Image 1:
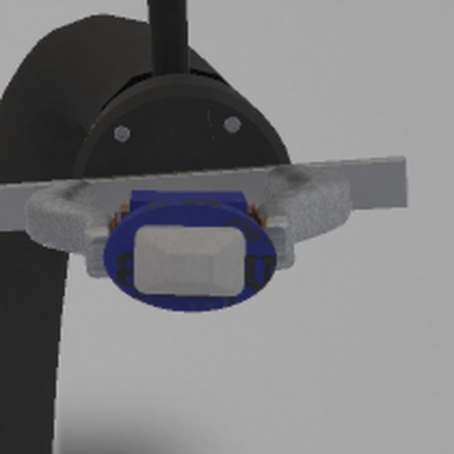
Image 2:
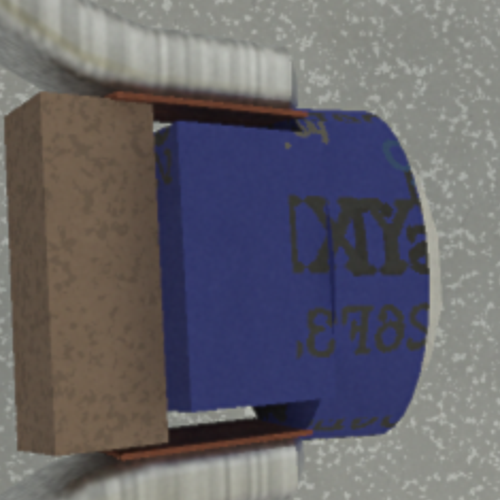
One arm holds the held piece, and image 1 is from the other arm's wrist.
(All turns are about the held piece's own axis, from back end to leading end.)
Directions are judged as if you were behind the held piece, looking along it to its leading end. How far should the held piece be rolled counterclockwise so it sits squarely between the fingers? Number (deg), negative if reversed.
-5
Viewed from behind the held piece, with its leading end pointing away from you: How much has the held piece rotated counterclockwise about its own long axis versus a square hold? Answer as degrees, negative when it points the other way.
5
